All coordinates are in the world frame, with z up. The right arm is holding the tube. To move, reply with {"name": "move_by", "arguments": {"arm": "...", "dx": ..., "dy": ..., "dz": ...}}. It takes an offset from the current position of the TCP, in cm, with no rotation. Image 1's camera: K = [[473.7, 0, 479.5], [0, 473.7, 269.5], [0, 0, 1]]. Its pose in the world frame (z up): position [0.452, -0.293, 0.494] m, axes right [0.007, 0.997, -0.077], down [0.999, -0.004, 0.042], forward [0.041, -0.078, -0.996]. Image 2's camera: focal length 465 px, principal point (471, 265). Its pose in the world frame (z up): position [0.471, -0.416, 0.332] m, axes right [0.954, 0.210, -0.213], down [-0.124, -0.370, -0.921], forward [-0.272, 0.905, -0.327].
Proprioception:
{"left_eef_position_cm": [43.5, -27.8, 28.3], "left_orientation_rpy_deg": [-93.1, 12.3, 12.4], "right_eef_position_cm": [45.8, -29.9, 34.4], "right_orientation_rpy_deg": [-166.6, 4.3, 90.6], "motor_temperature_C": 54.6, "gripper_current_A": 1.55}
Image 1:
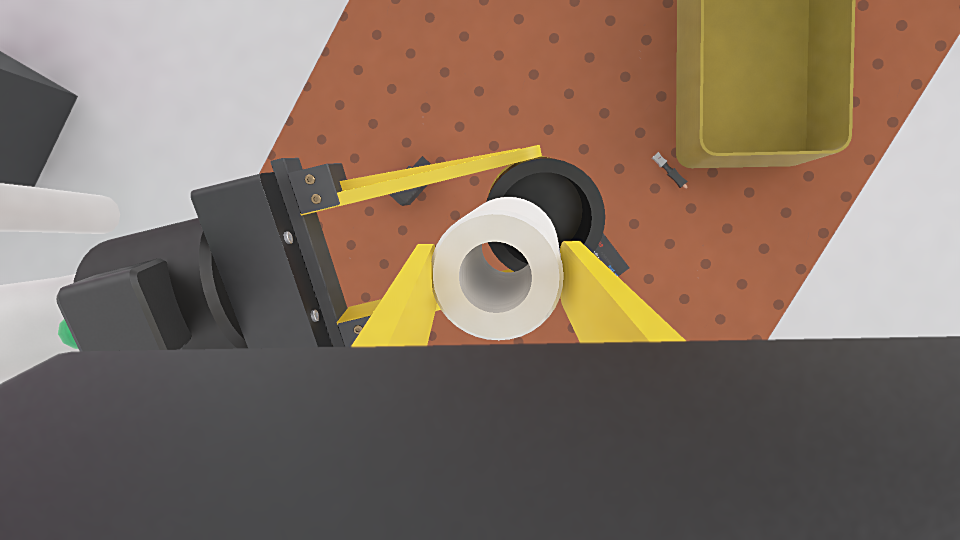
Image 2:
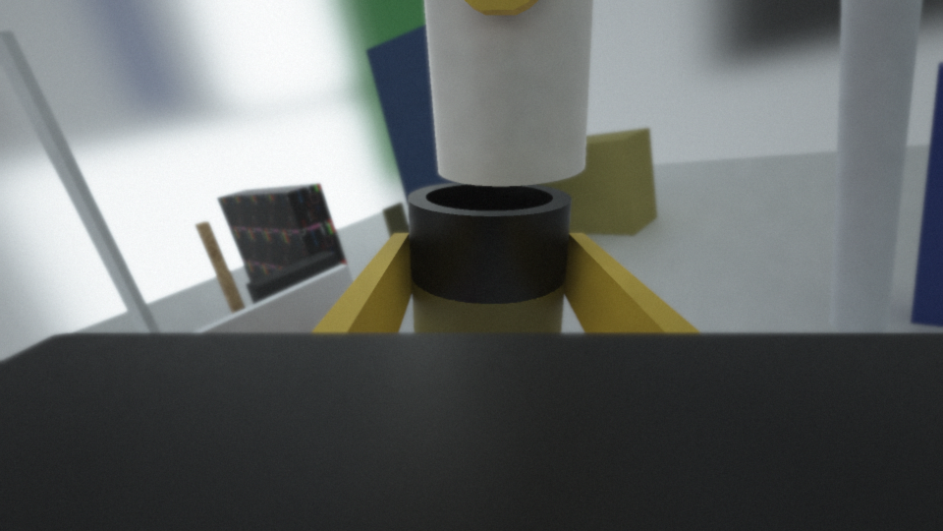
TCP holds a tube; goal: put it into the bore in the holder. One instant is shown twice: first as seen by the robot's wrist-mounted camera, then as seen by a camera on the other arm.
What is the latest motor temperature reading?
54.6 C
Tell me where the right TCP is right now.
[45.8, -29.9, 34.4]
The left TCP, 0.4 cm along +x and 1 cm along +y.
{"name": "move_by", "arguments": {"arm": "left", "dx": 0.4, "dy": 1.0, "dz": 0.0}}
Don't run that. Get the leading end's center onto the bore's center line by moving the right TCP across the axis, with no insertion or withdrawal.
{"name": "move_by", "arguments": {"arm": "right", "dx": -0.8, "dy": 1.4, "dz": 0.1}}
